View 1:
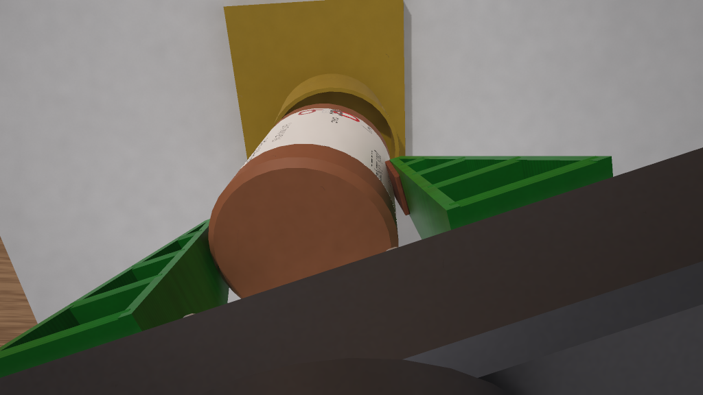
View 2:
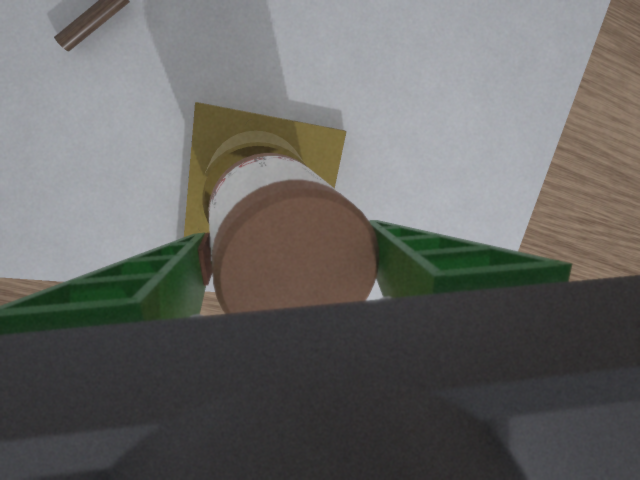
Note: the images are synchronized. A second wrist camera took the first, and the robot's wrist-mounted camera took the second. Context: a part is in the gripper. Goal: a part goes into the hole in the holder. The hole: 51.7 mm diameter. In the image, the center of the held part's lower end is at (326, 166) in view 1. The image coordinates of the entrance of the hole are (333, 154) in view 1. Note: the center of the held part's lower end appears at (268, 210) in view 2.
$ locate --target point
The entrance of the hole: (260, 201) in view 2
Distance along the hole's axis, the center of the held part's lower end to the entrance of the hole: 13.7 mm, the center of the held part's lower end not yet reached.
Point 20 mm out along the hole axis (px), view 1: (334, 169)
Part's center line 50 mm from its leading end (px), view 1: (309, 226)
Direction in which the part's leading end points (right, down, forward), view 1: [0.05, -0.41, 0.91]
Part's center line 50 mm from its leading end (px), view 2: (292, 255)
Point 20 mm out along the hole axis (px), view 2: (261, 215)
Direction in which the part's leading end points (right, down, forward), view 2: [-0.28, -0.35, 0.89]
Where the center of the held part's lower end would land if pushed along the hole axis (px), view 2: (267, 201)
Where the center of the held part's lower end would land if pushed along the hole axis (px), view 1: (326, 156)
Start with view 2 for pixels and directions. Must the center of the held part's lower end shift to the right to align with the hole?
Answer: No
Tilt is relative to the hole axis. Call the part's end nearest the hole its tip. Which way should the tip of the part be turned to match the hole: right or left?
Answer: Right
